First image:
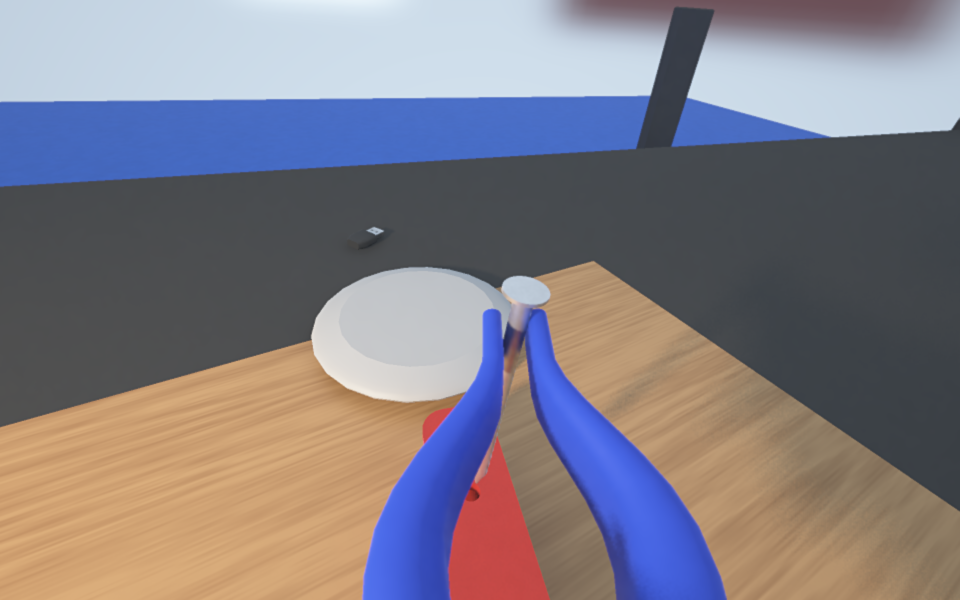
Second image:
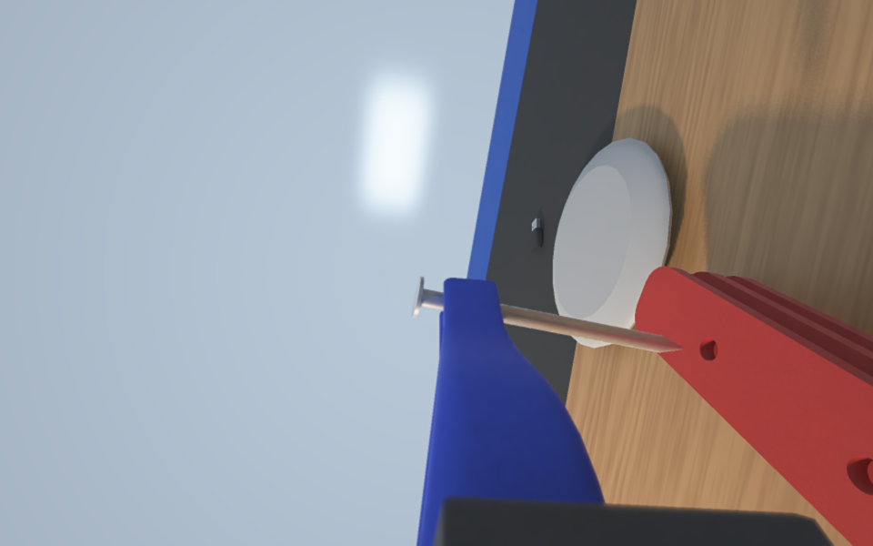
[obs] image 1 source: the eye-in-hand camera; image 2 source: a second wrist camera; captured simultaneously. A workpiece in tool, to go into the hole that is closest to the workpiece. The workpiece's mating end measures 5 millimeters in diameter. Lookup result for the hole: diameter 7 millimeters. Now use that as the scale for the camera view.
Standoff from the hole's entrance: 11 mm
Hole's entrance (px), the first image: (470, 492)
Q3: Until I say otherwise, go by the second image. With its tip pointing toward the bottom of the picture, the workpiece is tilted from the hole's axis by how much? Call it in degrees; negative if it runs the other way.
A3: 3.7
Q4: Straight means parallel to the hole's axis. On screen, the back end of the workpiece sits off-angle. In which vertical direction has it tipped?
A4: Up
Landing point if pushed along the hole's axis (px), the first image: (475, 499)
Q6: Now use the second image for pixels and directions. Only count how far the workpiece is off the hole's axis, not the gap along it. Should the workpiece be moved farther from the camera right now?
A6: Yes
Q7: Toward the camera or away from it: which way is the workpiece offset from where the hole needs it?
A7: Toward
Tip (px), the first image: (476, 482)
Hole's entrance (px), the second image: (708, 349)
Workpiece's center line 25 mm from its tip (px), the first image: (488, 438)
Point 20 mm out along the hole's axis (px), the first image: (473, 459)
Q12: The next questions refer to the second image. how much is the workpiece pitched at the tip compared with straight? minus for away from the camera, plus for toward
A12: -3.6°
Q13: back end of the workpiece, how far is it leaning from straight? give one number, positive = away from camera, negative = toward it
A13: -3.6°
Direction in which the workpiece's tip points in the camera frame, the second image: [0.97, 0.20, 0.14]
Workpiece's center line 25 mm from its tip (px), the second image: (605, 333)
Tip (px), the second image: (682, 348)
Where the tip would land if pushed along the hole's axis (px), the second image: (716, 352)
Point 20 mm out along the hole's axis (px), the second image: (647, 342)
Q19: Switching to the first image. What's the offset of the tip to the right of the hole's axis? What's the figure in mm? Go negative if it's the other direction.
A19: 2
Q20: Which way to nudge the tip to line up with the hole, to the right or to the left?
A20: Left
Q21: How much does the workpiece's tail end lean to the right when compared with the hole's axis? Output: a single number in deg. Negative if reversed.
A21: 5.1
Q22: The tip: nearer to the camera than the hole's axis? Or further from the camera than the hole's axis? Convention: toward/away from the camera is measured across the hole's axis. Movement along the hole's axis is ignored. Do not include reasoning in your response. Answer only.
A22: Nearer
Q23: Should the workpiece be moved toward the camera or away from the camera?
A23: away from the camera
